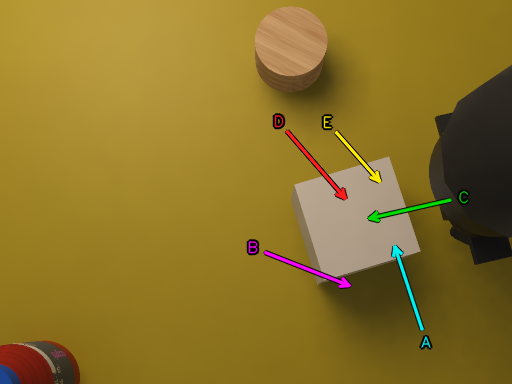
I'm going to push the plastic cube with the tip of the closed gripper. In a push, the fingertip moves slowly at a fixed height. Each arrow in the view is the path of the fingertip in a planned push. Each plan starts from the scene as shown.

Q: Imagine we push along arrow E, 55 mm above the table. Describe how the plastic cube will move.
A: It slides, and turns clockwise by about 25° (seen from above).

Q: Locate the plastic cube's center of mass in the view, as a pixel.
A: (351, 223)

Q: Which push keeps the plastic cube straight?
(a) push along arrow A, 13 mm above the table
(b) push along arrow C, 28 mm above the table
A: (b)
